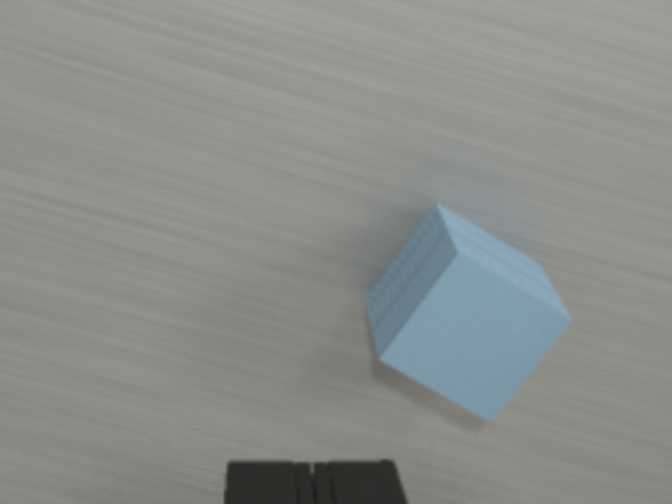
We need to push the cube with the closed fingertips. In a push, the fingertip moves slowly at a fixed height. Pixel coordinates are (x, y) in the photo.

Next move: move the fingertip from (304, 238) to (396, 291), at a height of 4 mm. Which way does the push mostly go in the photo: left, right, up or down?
right

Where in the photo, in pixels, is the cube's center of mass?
(462, 309)

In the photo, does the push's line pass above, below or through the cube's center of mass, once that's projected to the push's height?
Below it

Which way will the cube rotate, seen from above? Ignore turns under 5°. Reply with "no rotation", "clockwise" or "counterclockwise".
counterclockwise
